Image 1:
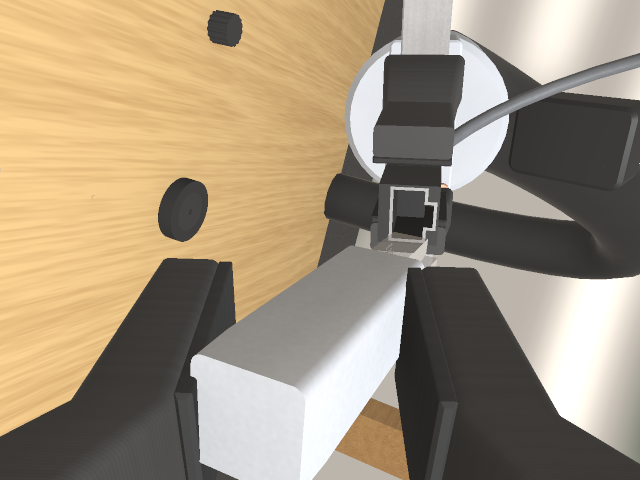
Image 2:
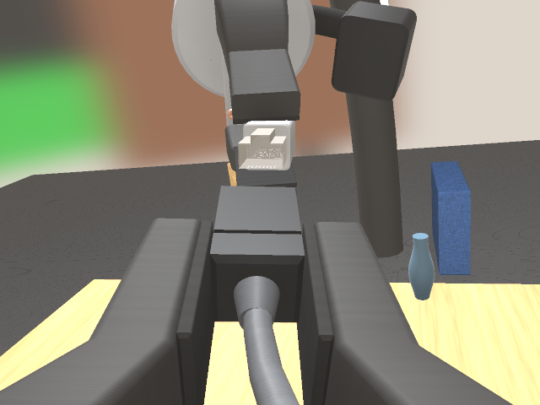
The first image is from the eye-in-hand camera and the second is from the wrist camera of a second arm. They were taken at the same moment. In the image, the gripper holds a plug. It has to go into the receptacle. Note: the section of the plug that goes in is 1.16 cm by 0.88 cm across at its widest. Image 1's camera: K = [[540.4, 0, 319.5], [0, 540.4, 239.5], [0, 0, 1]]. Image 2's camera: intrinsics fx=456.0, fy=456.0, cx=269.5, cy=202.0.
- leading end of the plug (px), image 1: (407, 263)
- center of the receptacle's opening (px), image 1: (408, 215)
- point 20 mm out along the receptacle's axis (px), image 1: (401, 249)
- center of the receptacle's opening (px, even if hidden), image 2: (257, 216)
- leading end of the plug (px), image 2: (260, 156)
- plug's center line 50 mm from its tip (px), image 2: (276, 132)
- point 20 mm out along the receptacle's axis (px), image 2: (257, 174)
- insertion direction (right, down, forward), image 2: [0.02, 0.49, -0.87]
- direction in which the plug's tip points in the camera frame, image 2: [-0.10, 0.27, -0.96]
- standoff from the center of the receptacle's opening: 27.4 mm
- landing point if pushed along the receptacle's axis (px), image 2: (260, 210)
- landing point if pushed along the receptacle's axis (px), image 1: (414, 213)
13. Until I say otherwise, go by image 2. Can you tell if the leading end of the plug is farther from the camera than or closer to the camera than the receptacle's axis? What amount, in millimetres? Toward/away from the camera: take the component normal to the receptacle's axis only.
closer, 1.6 mm
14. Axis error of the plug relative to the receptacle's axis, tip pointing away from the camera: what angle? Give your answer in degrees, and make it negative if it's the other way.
-14
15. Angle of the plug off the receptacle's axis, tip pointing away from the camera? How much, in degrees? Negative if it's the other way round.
-14
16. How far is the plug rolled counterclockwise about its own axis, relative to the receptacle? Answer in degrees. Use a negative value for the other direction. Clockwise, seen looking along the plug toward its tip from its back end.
-3
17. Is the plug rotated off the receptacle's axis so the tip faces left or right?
left
